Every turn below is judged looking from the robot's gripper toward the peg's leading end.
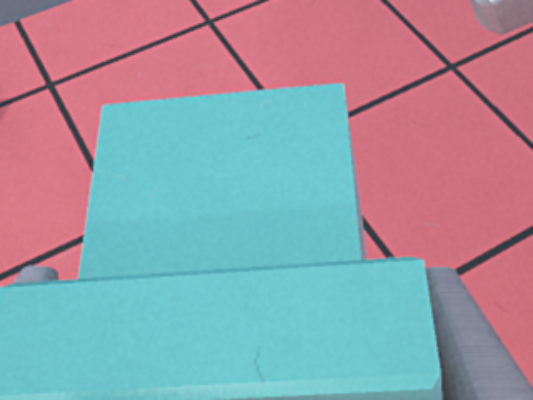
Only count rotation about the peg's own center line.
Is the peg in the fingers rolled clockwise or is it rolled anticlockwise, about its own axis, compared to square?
anticlockwise
